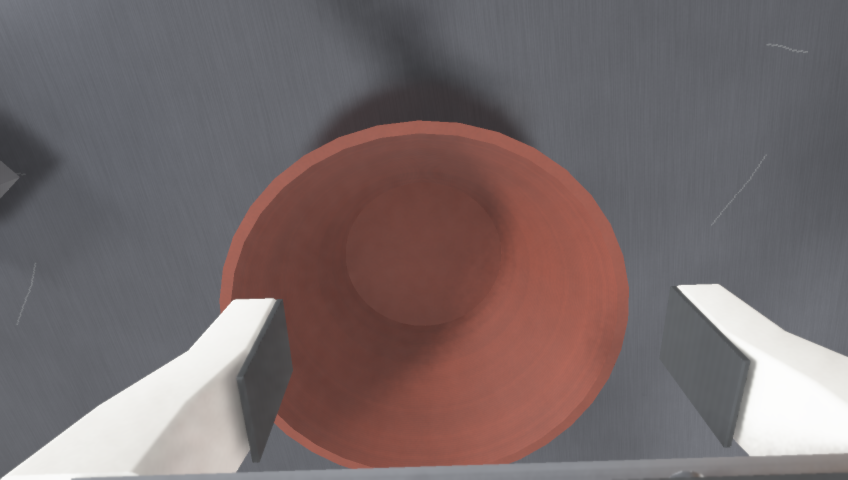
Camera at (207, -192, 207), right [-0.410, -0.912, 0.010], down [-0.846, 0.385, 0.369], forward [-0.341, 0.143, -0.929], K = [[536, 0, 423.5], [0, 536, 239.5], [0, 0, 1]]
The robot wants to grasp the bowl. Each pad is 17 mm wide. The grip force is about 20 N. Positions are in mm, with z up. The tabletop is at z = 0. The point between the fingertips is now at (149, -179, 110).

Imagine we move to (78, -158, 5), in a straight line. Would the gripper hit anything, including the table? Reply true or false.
true

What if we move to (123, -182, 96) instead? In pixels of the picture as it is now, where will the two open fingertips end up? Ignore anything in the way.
(364, 383) and (677, 373)

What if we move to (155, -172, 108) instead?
(250, 319) and (620, 307)
